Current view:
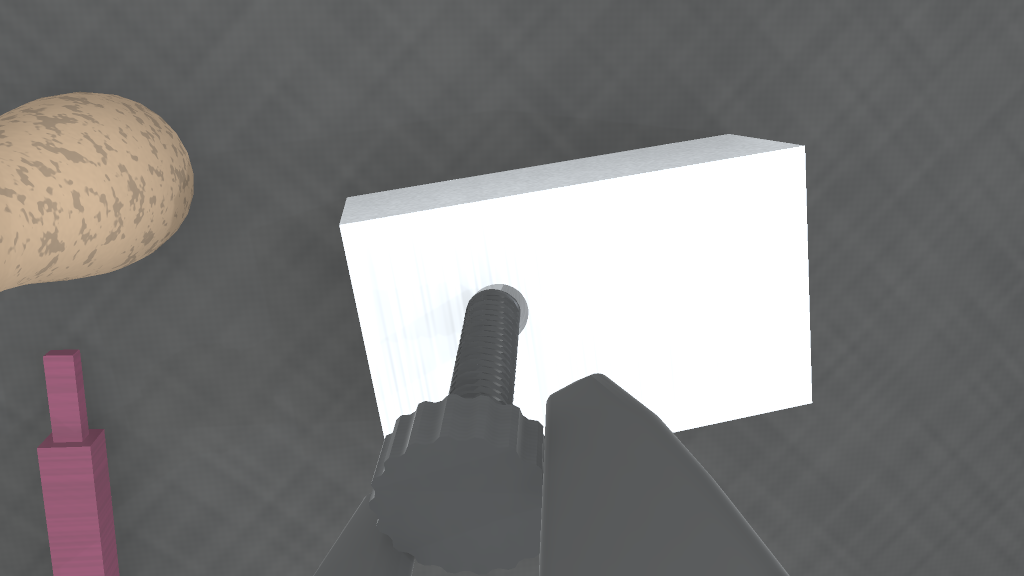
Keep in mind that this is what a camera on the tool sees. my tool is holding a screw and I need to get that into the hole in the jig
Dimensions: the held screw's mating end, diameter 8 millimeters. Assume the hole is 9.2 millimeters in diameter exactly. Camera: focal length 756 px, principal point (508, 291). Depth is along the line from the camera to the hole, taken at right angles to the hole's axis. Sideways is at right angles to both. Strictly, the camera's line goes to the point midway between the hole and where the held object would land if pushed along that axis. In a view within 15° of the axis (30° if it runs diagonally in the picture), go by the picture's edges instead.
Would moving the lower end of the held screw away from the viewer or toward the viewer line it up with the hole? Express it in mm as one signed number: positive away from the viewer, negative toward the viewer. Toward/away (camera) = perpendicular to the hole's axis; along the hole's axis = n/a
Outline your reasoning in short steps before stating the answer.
Leading end at (493, 311), hole at (497, 314)
Gap along the axis ≈ 2.1 mm
Pushed straight in, it lands at (491, 307)
Its miss has a component of 8.9 px toward the viewer
Scale that way ≈ 6.51 px/mm
Offset = 8.9 / 6.51 = 1.4 mm
=> 1.4
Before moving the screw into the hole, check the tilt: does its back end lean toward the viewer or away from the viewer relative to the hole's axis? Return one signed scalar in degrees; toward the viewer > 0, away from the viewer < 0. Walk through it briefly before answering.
Leading end at (493, 311)
30 mm back along its center line: (471, 457)
If it were straight, that would be at (534, 394)
The difference has a component of 35.5 px away from the viewer
At about 8.47 px/mm, that's 35.5 / 8.47 = 4.2 mm
Its back end leans asin(4.2 / 30) = 8° that way, so its leading end points toward the viewer
=> -8
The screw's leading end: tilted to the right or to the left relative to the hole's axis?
right
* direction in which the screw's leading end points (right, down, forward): [0.06, -0.50, 0.86]
